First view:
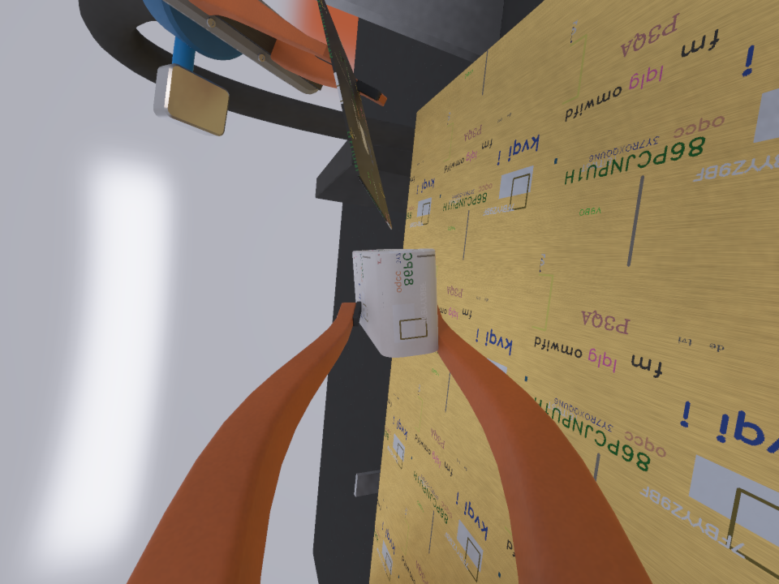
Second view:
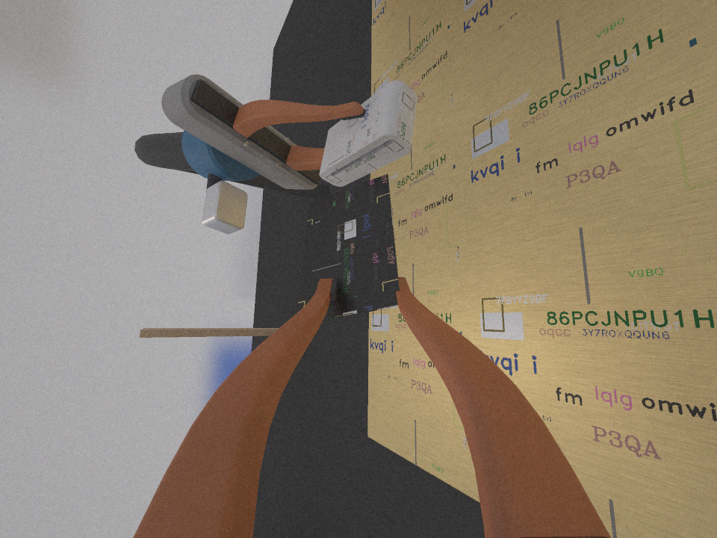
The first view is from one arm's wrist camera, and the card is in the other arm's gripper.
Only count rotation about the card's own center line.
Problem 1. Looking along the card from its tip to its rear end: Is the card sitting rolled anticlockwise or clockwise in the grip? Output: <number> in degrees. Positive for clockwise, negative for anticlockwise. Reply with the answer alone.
+23

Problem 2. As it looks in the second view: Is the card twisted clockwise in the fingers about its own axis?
no

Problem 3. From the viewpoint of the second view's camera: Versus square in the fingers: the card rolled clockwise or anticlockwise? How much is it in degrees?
23° anticlockwise

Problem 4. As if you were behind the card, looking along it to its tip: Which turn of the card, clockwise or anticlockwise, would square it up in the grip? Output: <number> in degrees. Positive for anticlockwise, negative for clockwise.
-23
